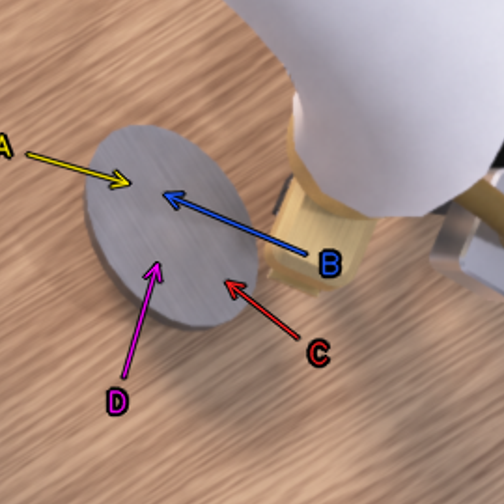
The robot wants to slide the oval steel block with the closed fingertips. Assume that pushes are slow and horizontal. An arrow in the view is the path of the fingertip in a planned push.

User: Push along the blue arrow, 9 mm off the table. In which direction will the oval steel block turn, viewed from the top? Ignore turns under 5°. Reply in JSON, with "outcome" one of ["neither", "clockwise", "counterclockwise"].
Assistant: {"outcome": "counterclockwise"}
